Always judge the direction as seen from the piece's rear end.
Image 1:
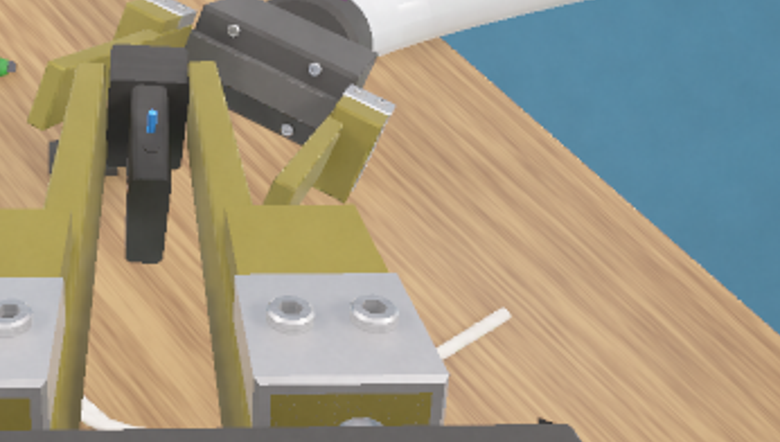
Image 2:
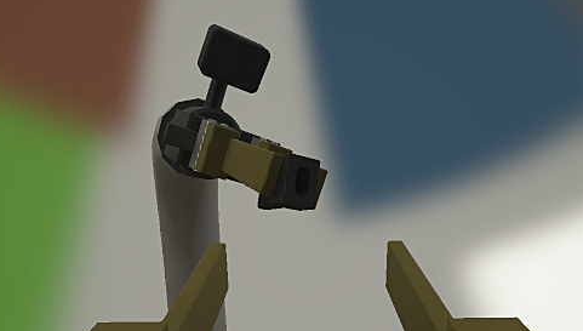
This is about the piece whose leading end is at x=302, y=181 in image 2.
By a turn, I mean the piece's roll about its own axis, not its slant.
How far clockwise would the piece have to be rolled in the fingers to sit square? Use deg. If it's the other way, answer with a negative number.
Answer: -5
